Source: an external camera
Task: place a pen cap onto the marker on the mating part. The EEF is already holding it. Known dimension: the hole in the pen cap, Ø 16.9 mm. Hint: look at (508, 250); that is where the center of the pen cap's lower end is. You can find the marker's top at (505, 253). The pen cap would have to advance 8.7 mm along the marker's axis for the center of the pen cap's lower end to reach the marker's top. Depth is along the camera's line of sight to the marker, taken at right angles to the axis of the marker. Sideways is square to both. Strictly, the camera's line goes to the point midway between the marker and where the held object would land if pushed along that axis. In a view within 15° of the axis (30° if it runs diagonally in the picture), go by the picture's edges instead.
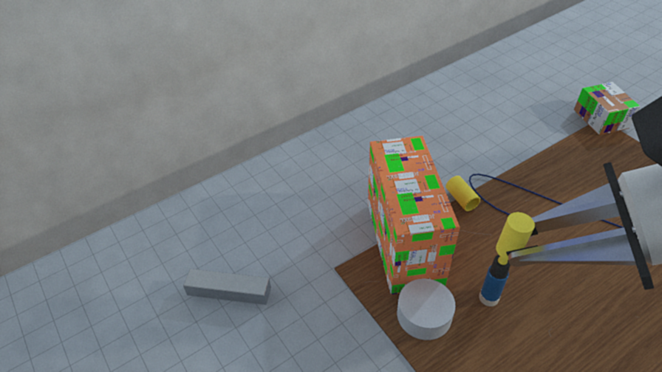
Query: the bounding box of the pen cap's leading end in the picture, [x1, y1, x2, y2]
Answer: [495, 240, 521, 260]
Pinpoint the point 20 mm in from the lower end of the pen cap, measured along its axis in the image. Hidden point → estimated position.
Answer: (515, 235)
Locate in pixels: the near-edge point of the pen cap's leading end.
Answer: (505, 259)
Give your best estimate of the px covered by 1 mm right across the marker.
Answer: 1.3
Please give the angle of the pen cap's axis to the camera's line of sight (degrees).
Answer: 41 degrees
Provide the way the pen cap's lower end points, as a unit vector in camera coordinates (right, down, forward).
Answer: [-0.01, 0.69, 0.72]
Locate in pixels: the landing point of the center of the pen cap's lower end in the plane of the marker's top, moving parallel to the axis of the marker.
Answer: (506, 256)
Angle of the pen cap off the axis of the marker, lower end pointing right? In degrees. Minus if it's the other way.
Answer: -2
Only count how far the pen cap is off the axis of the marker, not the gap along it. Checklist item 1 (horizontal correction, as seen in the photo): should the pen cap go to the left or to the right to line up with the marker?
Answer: Left
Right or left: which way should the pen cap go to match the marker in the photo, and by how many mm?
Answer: Left, 1.4 mm
